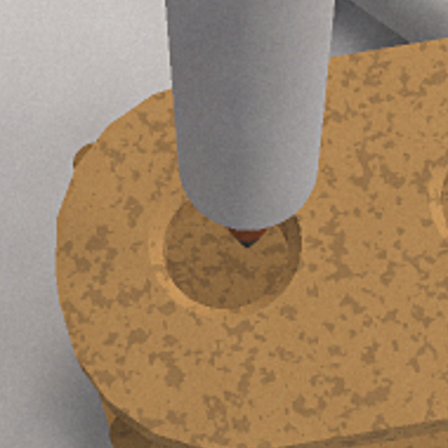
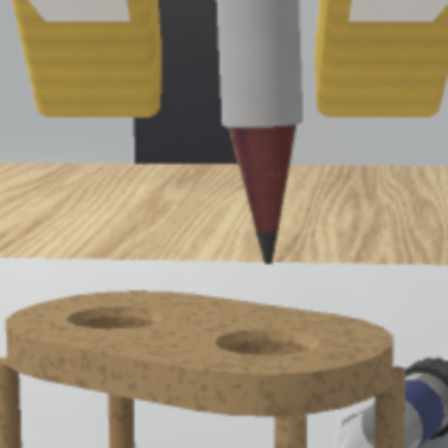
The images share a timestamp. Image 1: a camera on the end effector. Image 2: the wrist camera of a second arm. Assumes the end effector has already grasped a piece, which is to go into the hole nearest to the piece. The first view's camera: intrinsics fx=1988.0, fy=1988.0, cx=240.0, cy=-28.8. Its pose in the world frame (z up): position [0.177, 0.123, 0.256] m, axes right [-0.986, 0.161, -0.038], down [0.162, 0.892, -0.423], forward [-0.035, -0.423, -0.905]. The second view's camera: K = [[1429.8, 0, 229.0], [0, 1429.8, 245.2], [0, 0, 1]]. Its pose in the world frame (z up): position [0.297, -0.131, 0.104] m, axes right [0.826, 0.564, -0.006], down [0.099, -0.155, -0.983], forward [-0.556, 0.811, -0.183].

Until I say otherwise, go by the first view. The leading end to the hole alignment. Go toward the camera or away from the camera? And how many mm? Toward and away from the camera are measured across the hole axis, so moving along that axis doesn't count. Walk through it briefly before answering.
The first view: leading end at [247, 241], hole at [225, 243]
The second view: leading end at [268, 264], hole at [267, 341]
Let g be the gap along the axis, d the offset away from the first view's camera, and s the offset to the right in the first view
s ≈ 2.4 mm
In the first view it looks -0.1 mm out along the axis: 0.3 g + 0.95 d - 0.02 s = -0.1
In the second view it looks 12.6 mm out along the axis: 0.97 g - 0.2 d + 0.14 s = 12.6
Solving: g = 11.9 mm, d = -3.8 mm
Final answer: Away, 3.8 mm

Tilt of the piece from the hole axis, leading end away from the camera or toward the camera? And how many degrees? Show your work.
Leading end at [247, 241]
50 mm back along its center line: [249, 45]
If it were straight, that would be at [226, 54]
The difference has a component of 5.7 px away from the camera
At about 11.48 px/mm, that's 5.7 / 11.48 = 0.5 mm
Its top leans asin(0.5 / 50) = 1° that way, so its leading end points toward the camera
Final answer: Toward, 1°

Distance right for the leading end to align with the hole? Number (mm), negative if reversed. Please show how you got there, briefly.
Leading end at [247, 241], hole at [225, 243]
Gap along the axis ≈ 11.8 mm
Pushed straight in, it lands at [251, 274]
Its miss has a component of 21.8 px right
Scale that way ≈ 9.19 px/mm
Offset = 21.8 / 9.19 = 2.4 mm
Final answer: -2.4

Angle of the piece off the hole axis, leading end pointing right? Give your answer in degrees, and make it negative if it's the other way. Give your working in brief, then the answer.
Leading end at [247, 241]
50 mm back along its center line: [249, 45]
If it were straight, that would be at [226, 54]
The difference has a component of 24.4 px right
At about 12.45 px/mm, that's 24.4 / 12.45 = 2.0 mm
Its top leans asin(2.0 / 50) = 2° that way, so its leading end points left
Final answer: -2
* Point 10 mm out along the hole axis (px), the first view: [220, 214]
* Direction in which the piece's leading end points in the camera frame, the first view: [0.00, 0.44, 0.90]
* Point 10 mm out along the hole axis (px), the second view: [267, 281]
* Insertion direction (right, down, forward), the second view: [0.01, 0.98, 0.18]
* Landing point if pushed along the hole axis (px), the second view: [268, 335]

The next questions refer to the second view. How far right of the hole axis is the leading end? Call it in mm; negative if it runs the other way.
+0.2

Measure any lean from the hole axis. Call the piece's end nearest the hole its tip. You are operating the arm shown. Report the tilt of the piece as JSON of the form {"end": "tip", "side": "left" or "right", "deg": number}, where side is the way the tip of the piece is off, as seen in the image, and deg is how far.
{"end": "tip", "side": "right", "deg": 2}

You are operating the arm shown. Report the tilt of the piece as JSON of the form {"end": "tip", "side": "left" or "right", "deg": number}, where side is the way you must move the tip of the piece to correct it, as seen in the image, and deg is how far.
{"end": "tip", "side": "left", "deg": 2}

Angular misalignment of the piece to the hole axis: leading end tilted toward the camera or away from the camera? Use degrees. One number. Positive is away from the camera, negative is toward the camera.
-1
